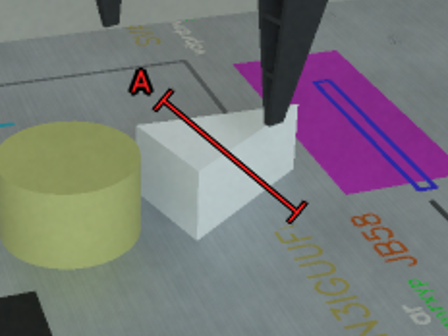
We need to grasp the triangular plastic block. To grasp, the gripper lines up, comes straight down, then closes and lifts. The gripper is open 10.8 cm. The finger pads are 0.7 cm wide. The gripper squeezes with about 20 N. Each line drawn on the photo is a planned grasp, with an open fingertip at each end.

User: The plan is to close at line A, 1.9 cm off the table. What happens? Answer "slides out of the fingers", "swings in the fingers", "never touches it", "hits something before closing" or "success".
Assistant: success
